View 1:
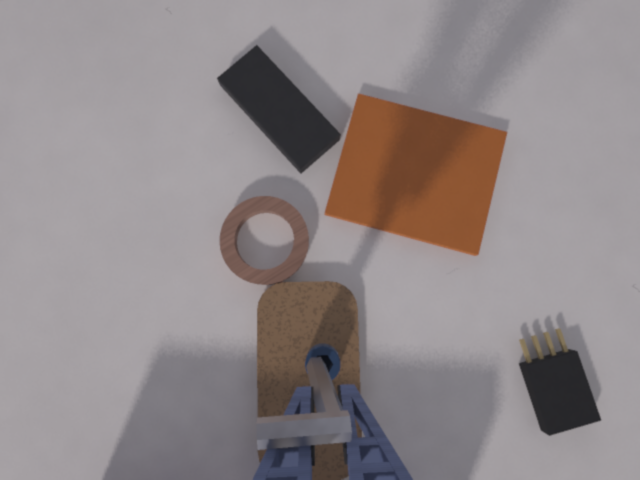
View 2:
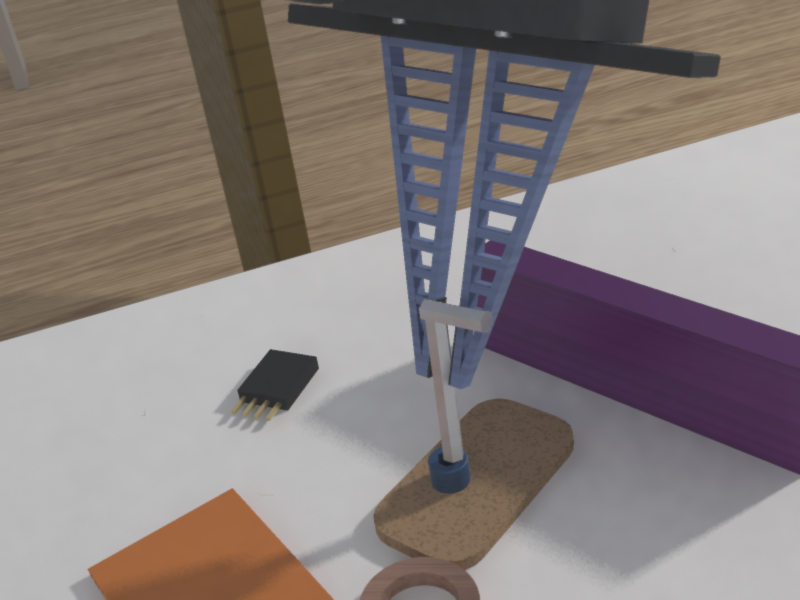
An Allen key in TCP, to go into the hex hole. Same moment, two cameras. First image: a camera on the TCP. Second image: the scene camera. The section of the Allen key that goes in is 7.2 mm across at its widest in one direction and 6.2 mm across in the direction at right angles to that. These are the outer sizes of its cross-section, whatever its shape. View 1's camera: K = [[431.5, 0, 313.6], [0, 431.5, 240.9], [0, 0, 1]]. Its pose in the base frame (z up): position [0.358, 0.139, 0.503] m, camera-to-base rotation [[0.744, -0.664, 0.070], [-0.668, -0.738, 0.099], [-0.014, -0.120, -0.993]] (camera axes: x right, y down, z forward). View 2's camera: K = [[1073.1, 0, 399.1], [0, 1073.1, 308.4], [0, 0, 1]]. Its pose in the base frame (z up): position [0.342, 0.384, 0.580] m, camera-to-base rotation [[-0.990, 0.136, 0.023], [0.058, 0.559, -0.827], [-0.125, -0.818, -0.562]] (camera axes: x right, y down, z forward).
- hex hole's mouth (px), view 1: (322, 364)
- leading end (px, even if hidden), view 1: (315, 365)
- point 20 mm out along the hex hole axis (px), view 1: (323, 374)
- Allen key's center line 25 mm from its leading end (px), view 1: (322, 387)
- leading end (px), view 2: (453, 457)
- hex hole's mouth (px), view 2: (447, 458)
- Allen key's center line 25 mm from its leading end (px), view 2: (445, 392)
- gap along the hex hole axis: 1.5 mm
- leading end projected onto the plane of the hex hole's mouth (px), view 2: (454, 460)
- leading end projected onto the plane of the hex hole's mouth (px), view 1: (315, 364)
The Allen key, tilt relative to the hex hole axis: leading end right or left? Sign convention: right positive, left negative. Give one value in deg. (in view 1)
-6
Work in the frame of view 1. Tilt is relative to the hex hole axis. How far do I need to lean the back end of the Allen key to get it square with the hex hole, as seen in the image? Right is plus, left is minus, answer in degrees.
-6°
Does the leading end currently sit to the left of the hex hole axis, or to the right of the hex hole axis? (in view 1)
left
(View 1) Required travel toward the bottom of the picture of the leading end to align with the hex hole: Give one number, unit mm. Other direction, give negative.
-0.1
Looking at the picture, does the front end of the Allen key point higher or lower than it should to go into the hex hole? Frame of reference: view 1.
higher
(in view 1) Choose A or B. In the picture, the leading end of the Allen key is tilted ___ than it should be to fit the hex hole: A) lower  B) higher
B
